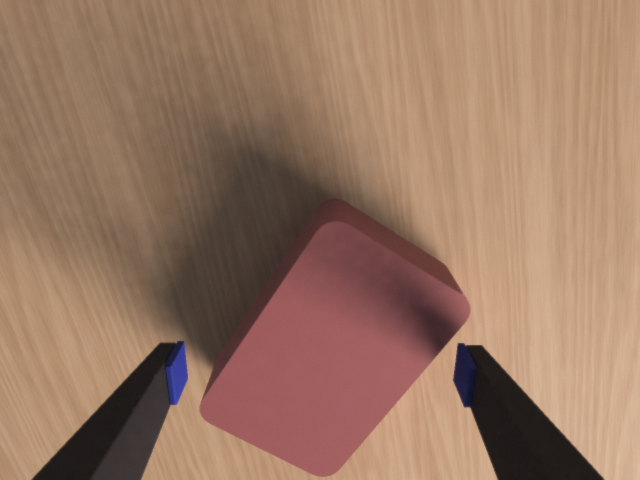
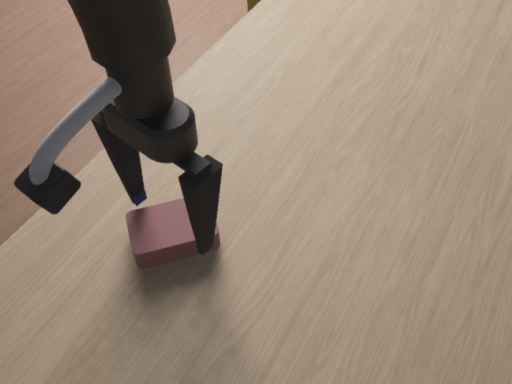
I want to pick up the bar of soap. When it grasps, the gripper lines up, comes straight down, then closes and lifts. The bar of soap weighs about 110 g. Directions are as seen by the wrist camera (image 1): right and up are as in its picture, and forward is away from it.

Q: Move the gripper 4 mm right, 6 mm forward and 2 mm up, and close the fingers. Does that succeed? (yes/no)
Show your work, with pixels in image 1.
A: Open fingertips: [204, 350] and [462, 352]
Their height above the table: 23 mm
Way in: clear.
The fingers overlap it by 4 mm from their tips.
Width at the pads: 77 mm
Once gripped, the pads press on it about 25° from head-on.
Weight: about 110 g
Center of mass: [328, 341], 2 mm horizontally from the middle of where it's gripped
The pads can hold that.
Answer: yes
